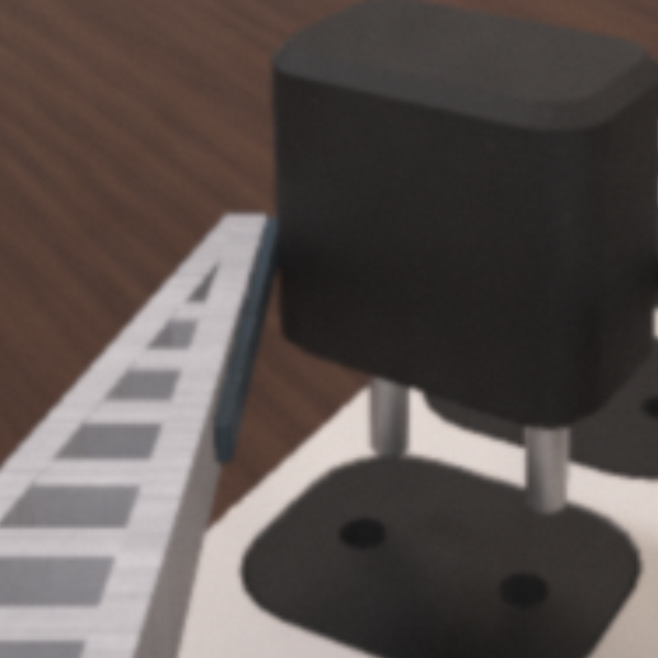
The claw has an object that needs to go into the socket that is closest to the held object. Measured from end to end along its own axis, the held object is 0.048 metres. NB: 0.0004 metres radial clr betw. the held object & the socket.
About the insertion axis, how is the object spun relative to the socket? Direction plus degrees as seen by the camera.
CW 2°

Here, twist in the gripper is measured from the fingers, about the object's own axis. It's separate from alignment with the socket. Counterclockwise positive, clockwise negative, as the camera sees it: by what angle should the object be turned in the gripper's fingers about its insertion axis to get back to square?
31°

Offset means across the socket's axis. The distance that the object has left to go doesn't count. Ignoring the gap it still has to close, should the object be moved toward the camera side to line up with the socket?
Yes

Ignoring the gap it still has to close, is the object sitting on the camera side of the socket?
No

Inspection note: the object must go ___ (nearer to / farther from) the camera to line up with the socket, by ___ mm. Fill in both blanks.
Nearer to, 4.5 mm

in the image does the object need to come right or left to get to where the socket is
left
